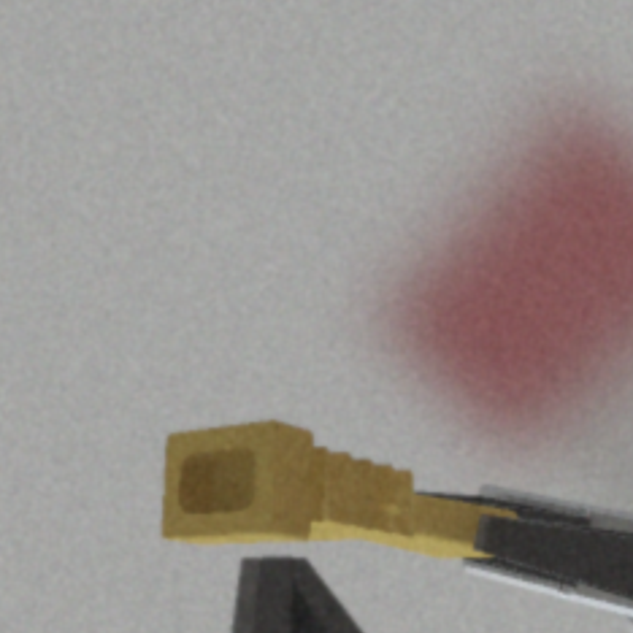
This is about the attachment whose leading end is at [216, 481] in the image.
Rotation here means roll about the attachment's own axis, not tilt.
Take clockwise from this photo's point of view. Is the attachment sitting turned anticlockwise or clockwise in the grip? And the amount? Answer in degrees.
14° anticlockwise
